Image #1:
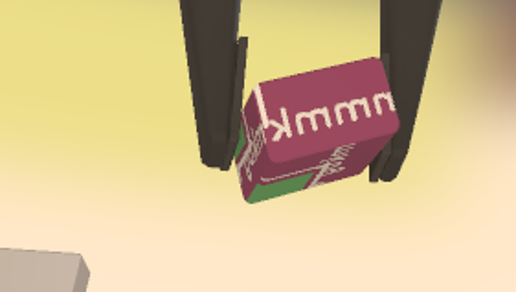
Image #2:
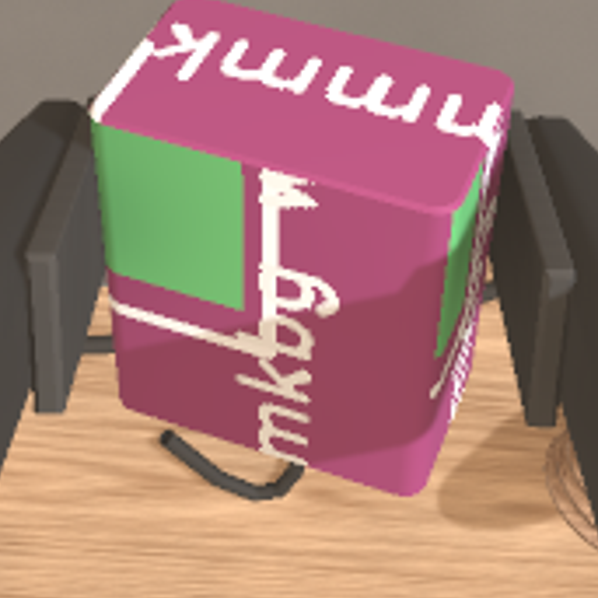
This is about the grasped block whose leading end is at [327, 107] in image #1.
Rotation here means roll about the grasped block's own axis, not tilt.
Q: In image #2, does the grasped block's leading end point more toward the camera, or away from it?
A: away

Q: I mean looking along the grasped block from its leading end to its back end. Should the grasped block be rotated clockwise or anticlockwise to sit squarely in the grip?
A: clockwise

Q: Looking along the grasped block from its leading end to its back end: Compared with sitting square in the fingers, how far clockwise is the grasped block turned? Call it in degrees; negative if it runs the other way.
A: -20
